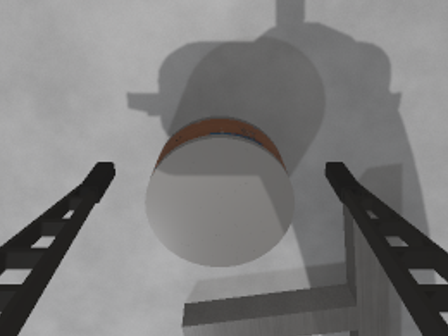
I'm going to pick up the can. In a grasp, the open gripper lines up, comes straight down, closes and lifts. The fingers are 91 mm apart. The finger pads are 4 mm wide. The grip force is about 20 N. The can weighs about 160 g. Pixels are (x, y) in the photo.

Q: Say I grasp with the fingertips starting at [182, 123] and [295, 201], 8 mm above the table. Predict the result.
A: It's held firmly, and lifts cleanly.
